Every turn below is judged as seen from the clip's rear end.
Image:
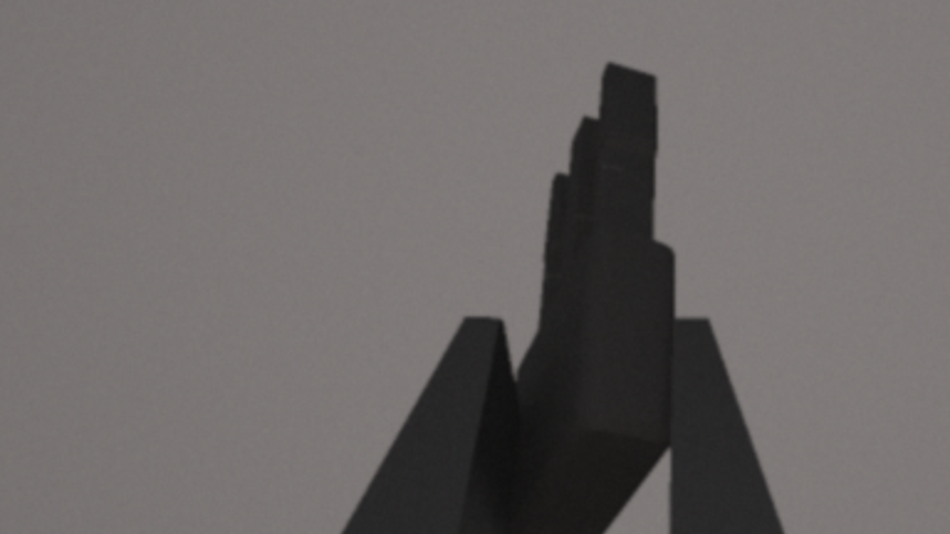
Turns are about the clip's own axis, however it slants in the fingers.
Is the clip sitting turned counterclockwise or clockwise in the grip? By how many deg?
clockwise, 22°
